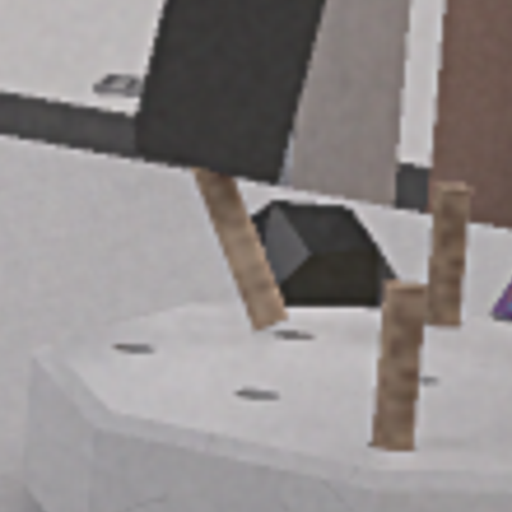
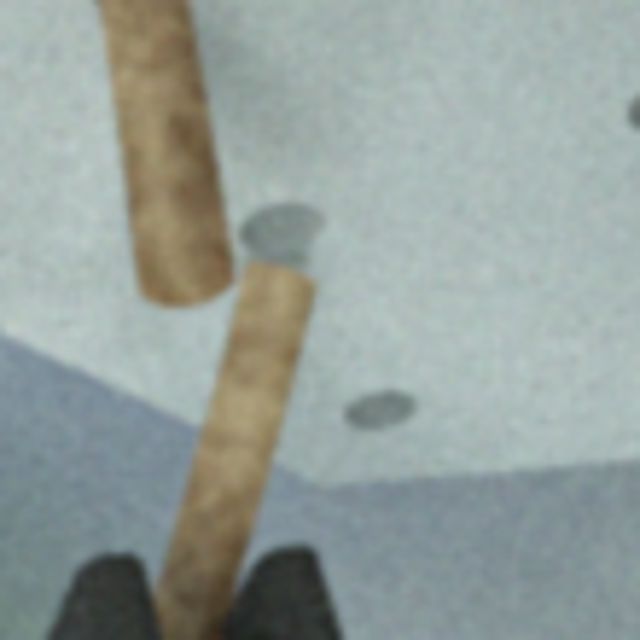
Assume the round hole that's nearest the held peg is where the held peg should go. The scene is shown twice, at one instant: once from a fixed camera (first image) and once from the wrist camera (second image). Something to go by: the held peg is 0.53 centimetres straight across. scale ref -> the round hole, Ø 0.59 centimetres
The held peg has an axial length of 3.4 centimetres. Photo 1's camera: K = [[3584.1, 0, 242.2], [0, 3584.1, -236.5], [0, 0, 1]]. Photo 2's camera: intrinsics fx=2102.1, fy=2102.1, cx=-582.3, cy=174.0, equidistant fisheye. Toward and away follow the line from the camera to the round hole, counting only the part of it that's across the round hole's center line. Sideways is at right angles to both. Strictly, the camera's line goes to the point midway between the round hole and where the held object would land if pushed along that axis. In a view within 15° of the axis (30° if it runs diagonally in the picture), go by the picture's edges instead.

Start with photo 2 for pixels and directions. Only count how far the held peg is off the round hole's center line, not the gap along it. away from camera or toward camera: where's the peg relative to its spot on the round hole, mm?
away from camera, 3 mm
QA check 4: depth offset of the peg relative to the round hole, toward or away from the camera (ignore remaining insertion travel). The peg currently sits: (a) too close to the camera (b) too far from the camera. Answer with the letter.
b
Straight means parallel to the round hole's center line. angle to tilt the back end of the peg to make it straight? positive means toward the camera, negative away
+19°
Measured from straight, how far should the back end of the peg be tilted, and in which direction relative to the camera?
19°, toward the camera
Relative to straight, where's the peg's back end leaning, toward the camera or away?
It's leaning away from the camera.
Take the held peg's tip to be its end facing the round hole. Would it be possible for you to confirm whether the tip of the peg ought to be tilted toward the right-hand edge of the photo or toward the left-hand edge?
It ought to be tilted toward the left-hand edge.
